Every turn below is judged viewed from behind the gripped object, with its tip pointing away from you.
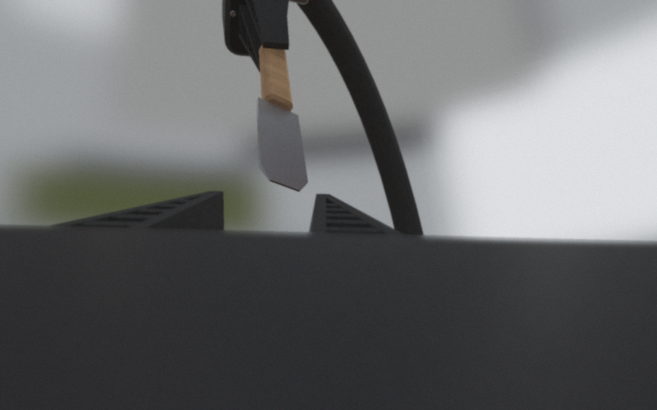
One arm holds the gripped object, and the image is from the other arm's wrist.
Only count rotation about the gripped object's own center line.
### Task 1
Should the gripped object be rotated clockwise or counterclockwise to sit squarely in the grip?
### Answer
clockwise
